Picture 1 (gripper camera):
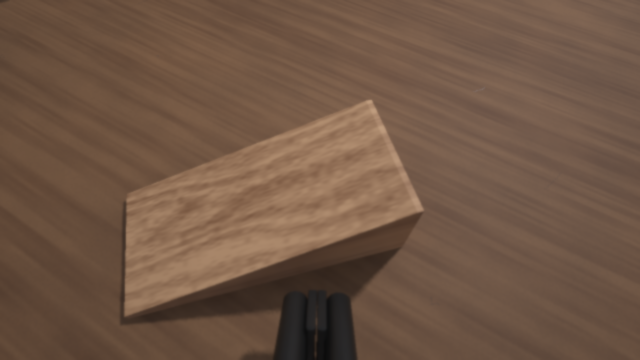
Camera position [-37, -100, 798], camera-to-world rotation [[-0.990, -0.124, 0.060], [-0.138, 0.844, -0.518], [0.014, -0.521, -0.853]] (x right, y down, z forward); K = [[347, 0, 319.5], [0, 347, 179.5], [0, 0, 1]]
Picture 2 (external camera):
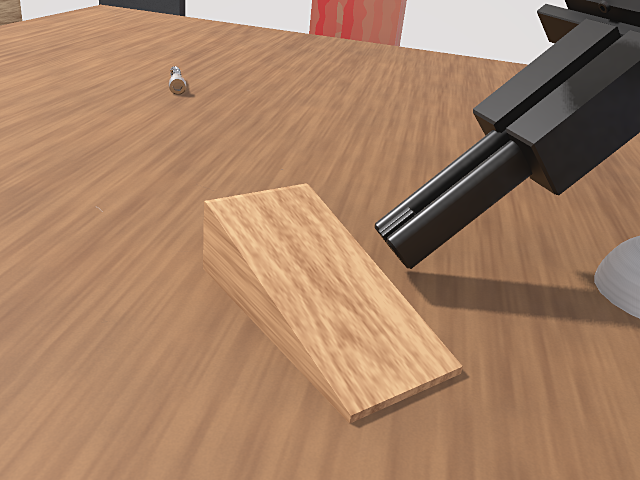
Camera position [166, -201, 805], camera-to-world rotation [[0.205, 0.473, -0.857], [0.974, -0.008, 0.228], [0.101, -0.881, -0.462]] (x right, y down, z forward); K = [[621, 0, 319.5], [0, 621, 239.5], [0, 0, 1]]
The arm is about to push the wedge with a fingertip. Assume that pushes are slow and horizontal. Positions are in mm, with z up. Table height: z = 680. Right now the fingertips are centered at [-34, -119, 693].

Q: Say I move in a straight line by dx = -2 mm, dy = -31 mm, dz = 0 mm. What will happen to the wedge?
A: It slides, and turns counterclockwise by about 15° (seen from above).

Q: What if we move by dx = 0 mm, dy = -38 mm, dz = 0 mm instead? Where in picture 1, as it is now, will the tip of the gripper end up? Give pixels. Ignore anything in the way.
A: [332, 198]

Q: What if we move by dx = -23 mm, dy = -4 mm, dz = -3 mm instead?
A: [394, 313]

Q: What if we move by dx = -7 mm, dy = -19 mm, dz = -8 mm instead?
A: [344, 263]

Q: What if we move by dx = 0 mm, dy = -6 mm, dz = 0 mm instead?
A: [319, 294]
